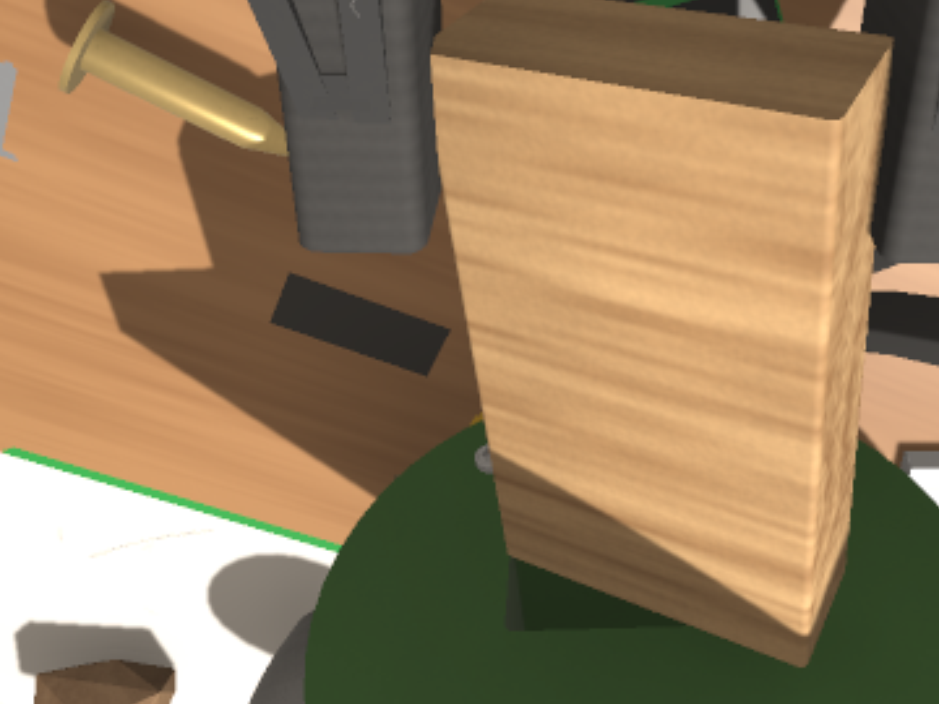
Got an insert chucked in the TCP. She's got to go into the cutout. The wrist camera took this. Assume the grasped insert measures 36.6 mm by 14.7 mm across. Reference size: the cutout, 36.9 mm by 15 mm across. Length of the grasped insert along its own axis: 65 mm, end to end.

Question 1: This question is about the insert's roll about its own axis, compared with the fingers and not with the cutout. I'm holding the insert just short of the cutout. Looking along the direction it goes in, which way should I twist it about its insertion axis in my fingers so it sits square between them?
Counterclockwise
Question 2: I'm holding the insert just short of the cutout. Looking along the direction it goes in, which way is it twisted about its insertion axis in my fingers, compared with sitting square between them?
Clockwise
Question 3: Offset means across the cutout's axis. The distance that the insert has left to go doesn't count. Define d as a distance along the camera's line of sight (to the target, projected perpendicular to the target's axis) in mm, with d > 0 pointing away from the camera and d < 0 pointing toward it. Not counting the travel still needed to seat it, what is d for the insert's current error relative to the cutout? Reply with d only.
-1.8
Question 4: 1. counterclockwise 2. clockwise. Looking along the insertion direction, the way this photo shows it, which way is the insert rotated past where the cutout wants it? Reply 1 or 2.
2
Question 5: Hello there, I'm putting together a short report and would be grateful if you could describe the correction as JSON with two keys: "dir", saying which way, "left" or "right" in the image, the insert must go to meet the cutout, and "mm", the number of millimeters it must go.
{"dir": "left", "mm": 1.2}
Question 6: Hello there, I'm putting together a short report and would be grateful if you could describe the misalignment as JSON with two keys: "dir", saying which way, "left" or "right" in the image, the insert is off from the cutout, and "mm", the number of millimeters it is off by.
{"dir": "right", "mm": 1.2}
